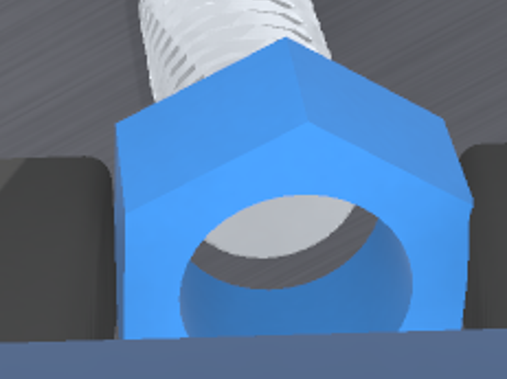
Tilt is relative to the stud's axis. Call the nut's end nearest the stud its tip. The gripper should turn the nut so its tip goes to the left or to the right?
So the tip goes to the left.
